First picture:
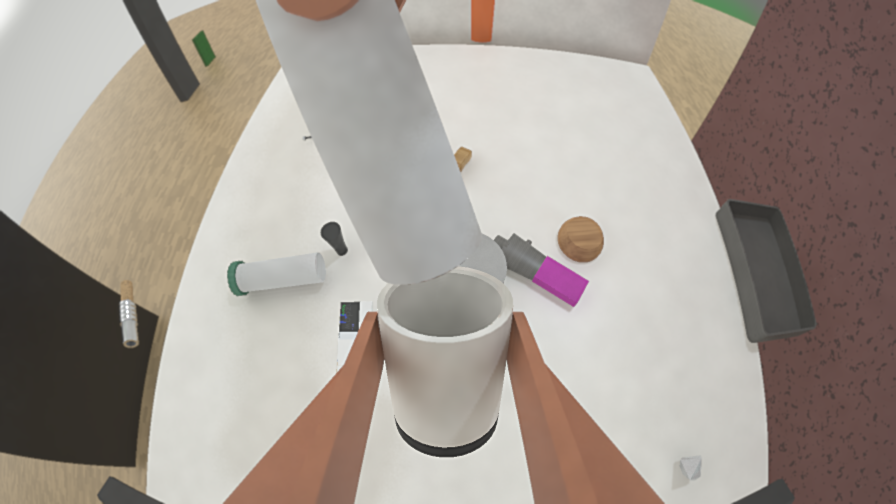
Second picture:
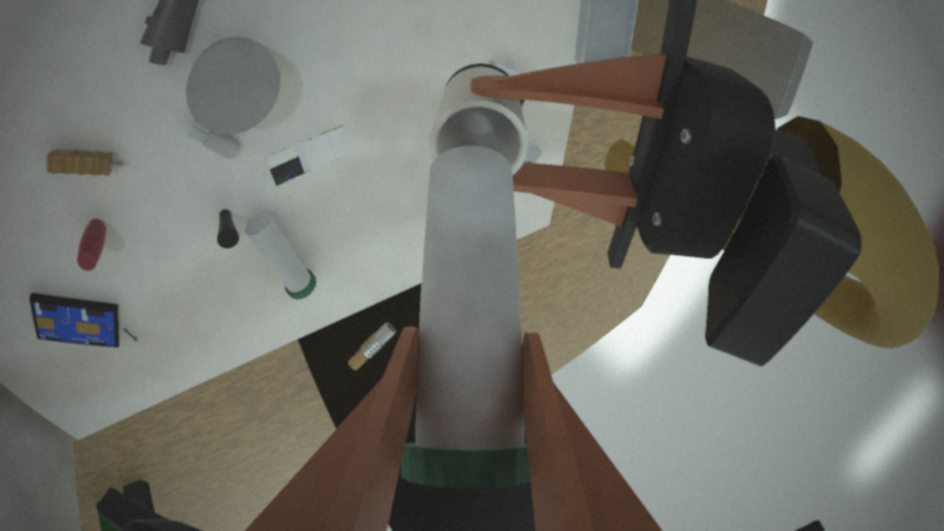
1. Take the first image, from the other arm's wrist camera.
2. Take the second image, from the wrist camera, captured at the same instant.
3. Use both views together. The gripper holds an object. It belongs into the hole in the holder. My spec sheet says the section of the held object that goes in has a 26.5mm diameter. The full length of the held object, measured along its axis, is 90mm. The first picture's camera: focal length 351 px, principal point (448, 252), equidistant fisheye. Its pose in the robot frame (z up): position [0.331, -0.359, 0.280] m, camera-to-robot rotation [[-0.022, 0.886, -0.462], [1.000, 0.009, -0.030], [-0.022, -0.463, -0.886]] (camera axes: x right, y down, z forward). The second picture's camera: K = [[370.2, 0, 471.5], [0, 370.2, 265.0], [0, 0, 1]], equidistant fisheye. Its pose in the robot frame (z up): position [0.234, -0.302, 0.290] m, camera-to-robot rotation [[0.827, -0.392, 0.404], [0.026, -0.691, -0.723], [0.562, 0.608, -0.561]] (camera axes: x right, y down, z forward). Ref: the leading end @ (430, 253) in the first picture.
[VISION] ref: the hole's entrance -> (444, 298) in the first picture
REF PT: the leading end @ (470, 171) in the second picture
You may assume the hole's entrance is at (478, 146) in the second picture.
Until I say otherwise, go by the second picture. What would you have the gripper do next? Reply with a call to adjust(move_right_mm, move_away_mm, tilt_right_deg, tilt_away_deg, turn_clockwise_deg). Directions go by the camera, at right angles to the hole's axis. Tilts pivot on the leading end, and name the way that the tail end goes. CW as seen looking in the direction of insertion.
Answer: adjust(2.0, -3.6, -3, -19, 0)

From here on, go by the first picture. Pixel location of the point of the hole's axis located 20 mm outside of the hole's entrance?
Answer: (444, 222)

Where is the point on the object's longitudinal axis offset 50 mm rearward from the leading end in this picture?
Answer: (345, 51)

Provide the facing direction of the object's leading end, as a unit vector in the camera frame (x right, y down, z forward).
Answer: [0.34, 0.83, 0.44]

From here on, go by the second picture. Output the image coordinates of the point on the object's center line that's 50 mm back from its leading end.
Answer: (470, 323)

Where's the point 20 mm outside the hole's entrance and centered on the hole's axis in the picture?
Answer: (477, 177)

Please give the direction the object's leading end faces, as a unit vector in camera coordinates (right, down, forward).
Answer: [0.00, -0.91, 0.41]

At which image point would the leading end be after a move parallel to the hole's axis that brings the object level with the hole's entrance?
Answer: (472, 154)

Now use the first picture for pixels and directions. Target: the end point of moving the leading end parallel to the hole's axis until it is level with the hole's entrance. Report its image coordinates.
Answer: (431, 293)
